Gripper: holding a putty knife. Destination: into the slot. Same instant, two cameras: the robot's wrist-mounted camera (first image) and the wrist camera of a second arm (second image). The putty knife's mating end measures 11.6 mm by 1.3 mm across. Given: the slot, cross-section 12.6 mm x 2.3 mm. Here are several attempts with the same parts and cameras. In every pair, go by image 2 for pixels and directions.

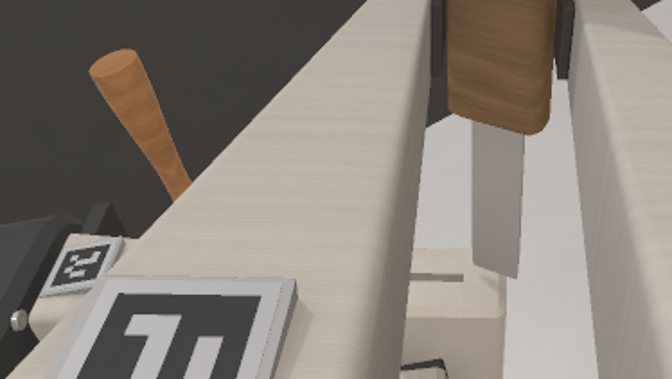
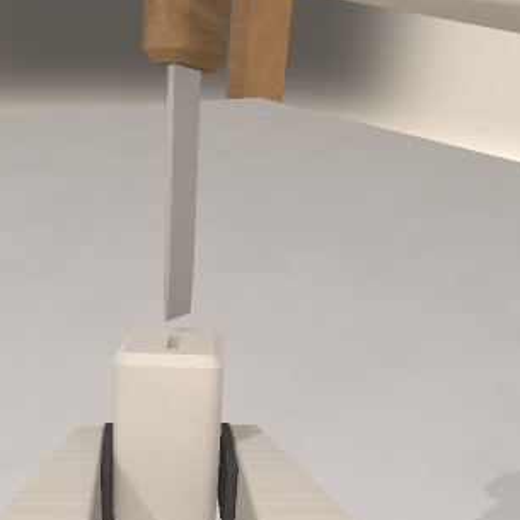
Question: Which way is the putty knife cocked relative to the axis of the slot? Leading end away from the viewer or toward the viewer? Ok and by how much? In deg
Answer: Away, 1°
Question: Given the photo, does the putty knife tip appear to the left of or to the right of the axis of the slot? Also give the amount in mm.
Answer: Right, 0.6 mm

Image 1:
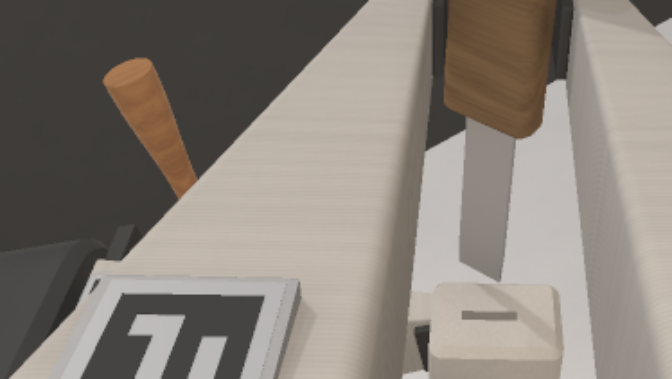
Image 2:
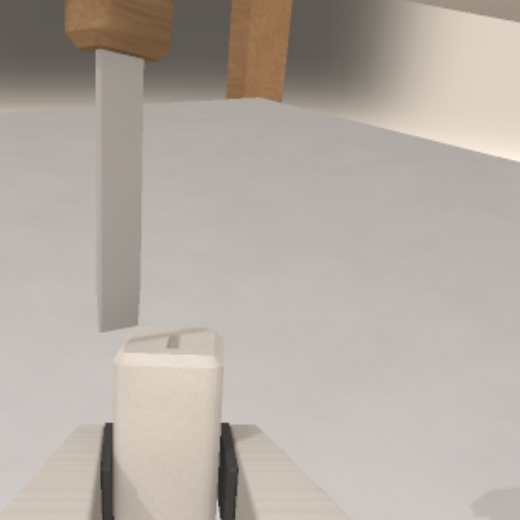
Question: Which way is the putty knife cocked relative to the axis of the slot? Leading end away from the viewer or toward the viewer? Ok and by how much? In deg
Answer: Toward, 1°
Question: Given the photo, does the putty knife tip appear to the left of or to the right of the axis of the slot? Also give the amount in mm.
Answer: Left, 10.6 mm

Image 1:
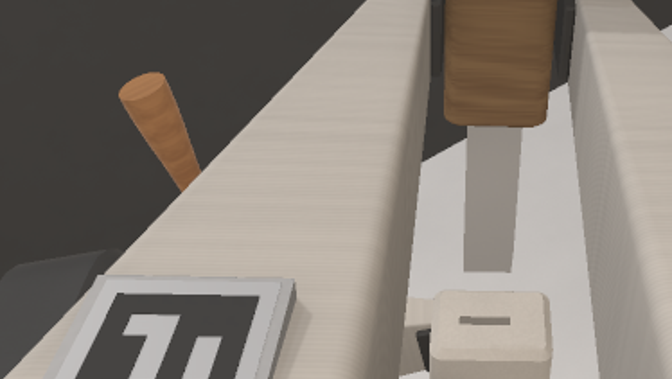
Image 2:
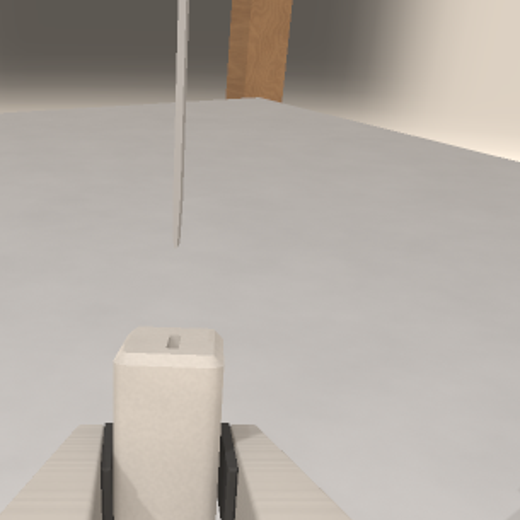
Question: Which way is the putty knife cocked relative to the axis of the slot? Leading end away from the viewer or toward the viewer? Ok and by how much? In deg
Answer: 0°
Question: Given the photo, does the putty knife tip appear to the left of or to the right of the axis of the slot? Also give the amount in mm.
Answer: 0.0 mm

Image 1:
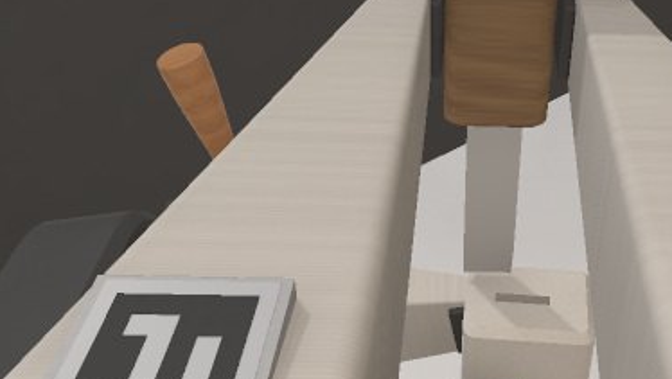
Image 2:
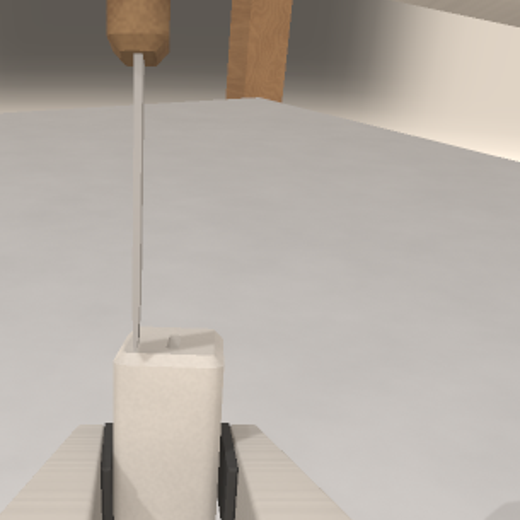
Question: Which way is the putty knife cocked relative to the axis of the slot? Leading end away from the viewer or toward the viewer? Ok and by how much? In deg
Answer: 0°
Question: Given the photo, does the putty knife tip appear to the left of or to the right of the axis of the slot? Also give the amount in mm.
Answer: Left, 7.0 mm

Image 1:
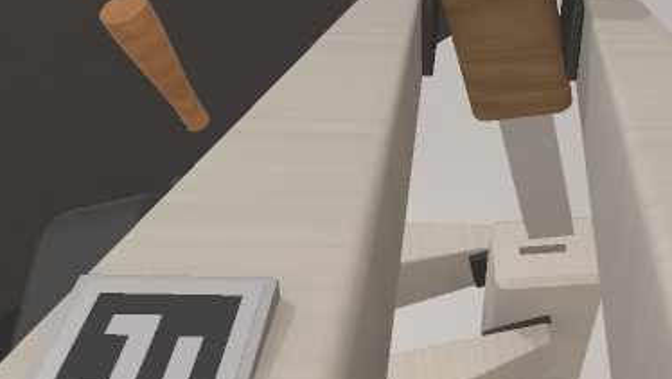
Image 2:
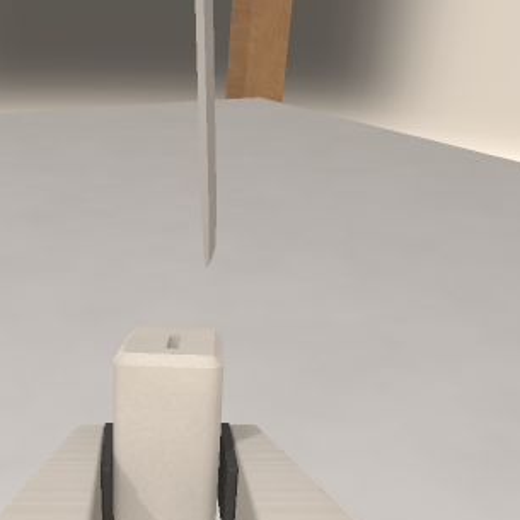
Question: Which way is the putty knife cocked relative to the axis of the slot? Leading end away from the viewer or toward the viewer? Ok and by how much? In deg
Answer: Away, 13°
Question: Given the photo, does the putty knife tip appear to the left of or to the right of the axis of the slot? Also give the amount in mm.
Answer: Right, 6.3 mm
